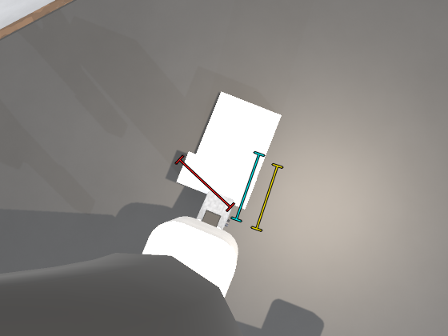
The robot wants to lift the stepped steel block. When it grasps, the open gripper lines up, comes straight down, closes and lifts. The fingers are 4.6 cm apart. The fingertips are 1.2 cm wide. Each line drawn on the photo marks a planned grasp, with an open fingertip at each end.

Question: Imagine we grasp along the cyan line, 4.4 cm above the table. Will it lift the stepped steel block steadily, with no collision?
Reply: Yes
